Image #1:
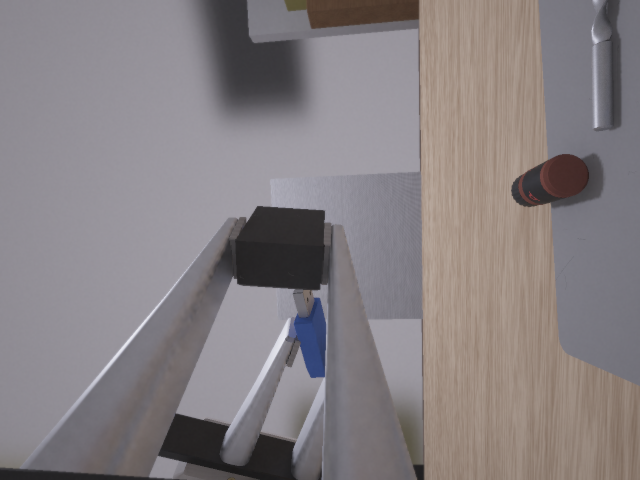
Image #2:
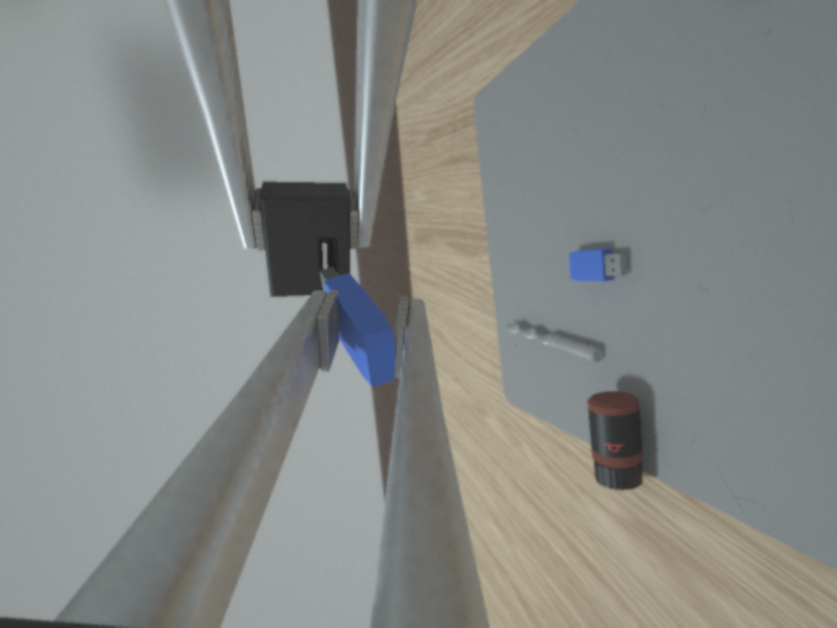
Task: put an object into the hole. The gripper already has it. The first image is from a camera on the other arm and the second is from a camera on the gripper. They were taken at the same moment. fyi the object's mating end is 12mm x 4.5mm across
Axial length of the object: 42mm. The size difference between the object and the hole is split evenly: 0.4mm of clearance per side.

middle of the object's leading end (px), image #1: [300, 285]
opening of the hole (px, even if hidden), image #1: [301, 263]
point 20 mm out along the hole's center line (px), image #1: [299, 306]
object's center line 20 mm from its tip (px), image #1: [311, 324]
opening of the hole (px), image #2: [327, 257]
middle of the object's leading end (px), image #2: [329, 284]
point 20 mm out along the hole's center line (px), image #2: [331, 285]
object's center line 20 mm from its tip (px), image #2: [350, 315]
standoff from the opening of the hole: 12.1 mm
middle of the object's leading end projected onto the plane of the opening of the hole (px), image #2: [327, 268]
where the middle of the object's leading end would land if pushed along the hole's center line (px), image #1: [301, 258]
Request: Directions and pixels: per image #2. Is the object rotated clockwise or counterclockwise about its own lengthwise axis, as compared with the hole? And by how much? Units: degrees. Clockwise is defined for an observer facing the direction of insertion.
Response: counterclockwise, 8 deg
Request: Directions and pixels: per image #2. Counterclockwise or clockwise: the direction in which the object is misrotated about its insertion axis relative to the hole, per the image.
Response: counterclockwise
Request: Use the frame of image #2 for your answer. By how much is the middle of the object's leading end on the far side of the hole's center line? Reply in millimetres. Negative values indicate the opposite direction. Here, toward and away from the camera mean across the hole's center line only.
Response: 4.0
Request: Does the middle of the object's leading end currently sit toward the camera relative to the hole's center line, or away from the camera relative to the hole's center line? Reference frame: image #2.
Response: away
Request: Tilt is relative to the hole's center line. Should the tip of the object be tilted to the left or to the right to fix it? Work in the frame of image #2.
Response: The tip should be tilted to the right.
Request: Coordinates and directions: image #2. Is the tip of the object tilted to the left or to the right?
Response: The tip is tilted to the left.
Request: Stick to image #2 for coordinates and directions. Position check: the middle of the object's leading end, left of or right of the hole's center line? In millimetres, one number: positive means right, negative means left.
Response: -0.5
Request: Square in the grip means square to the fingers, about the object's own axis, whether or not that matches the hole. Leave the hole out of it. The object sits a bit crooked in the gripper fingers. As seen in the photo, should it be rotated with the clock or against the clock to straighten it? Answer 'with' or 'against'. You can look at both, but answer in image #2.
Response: with
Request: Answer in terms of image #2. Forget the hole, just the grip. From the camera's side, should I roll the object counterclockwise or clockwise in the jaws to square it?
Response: clockwise
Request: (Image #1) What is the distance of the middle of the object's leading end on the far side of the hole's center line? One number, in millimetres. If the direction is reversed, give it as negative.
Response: 4.1
